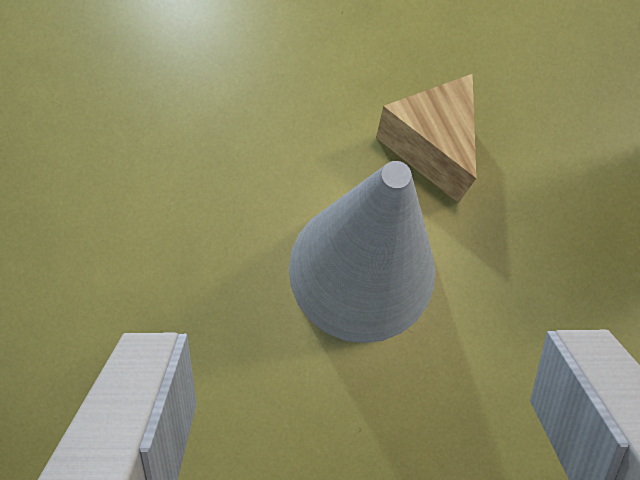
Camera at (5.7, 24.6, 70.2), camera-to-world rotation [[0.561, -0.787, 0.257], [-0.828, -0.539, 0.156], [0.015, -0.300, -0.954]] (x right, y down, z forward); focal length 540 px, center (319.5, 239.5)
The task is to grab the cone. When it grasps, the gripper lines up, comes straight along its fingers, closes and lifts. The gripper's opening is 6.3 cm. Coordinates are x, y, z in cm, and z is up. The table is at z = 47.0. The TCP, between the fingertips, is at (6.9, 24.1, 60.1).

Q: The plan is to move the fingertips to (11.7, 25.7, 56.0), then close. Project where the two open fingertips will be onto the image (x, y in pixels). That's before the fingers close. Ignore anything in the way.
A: (284, 204) and (507, 203)

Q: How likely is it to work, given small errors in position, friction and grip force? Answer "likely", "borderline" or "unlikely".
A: borderline
